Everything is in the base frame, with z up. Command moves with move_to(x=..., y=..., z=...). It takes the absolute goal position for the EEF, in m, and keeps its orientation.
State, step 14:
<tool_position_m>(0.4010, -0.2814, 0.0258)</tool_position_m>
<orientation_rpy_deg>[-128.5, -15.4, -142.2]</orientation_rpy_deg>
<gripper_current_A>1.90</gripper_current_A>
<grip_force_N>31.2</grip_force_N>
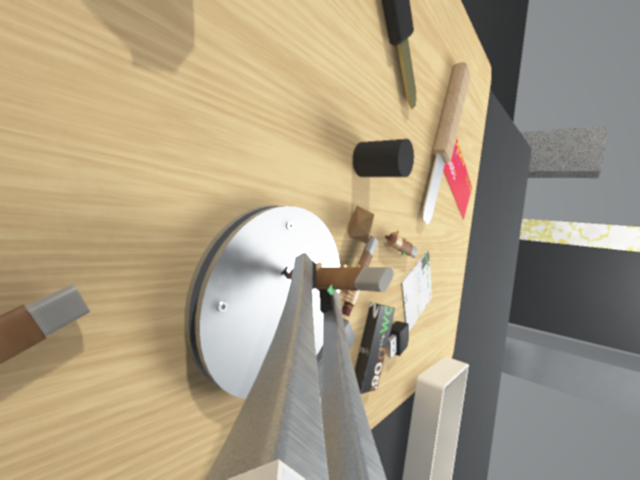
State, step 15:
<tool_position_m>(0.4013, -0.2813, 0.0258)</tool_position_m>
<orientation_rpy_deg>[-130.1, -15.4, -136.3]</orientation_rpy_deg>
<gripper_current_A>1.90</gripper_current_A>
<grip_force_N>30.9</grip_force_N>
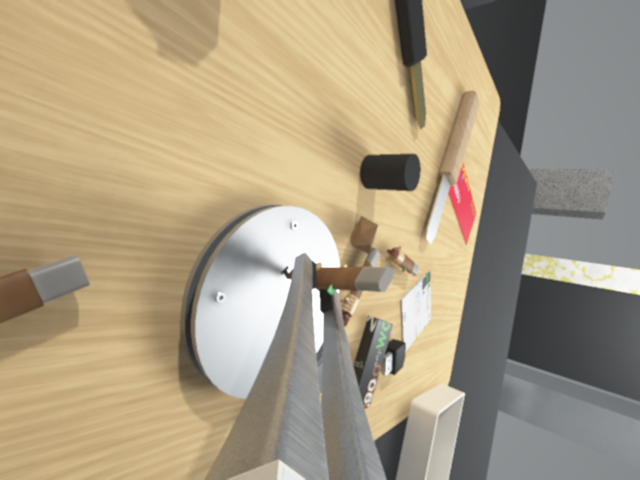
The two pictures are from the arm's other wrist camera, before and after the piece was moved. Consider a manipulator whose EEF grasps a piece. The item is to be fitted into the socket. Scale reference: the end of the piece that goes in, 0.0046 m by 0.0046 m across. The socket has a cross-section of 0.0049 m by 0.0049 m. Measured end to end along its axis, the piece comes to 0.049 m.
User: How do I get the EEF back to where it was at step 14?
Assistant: move_to(x=0.4010, y=-0.2814, z=0.0258)
